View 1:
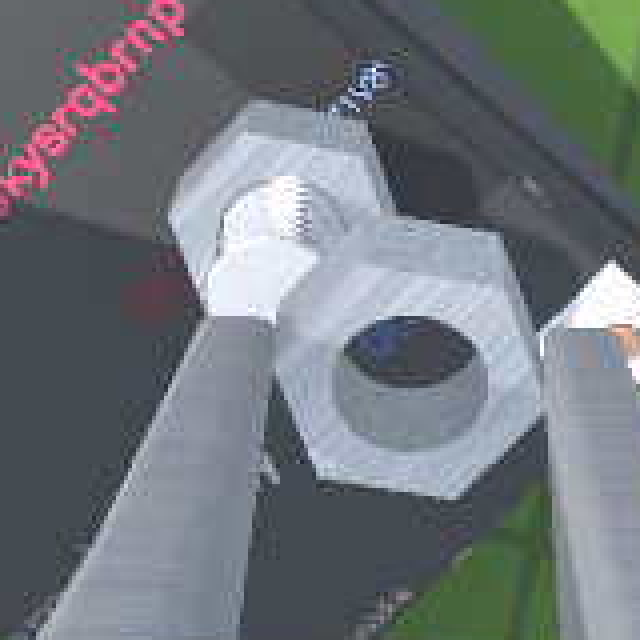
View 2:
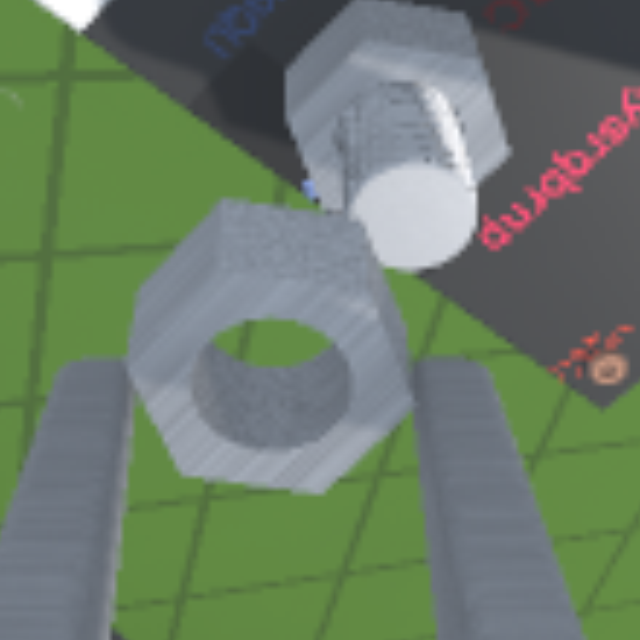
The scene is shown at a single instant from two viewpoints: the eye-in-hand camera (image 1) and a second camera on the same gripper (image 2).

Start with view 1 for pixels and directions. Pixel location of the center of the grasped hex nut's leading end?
(410, 323)
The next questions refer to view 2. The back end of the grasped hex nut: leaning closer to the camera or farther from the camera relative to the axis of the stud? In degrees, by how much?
3 degrees closer
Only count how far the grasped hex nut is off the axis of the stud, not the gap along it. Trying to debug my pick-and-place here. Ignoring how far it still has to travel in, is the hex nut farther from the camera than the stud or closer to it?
Farther
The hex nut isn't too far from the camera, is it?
Yes, it is.
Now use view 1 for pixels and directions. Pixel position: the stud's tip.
(272, 298)
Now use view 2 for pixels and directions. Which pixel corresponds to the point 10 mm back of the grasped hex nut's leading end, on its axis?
(271, 384)
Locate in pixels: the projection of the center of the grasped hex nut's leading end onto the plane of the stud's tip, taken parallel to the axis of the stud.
(273, 239)
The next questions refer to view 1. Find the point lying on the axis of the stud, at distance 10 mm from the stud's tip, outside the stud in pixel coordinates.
(262, 347)
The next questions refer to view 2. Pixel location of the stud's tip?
(412, 218)
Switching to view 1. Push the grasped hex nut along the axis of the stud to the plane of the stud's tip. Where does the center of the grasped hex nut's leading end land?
(411, 279)
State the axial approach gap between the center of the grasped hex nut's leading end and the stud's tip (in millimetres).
9.2
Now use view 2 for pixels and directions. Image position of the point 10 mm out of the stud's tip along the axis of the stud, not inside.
(423, 289)
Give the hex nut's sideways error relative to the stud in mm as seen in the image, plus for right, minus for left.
-12.3 mm
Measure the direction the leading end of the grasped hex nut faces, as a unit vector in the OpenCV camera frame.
[0.01, -0.39, 0.92]
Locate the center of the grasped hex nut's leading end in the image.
(272, 306)
